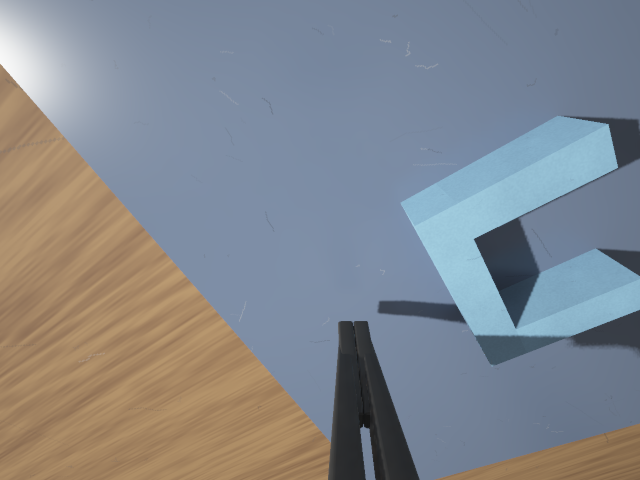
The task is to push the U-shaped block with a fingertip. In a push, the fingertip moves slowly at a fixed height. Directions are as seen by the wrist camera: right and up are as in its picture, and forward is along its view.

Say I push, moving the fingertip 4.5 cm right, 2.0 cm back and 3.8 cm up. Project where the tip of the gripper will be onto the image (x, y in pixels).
[491, 231]

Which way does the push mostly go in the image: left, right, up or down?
right

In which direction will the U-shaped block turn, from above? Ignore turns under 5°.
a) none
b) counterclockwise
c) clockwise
c
